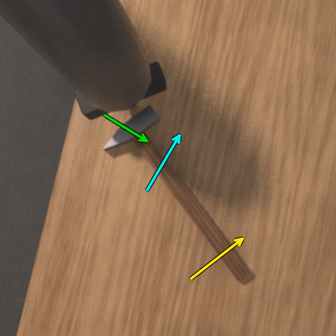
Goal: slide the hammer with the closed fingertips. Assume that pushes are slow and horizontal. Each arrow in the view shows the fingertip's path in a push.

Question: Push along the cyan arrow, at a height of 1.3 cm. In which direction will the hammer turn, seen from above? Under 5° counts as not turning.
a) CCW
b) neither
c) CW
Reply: a
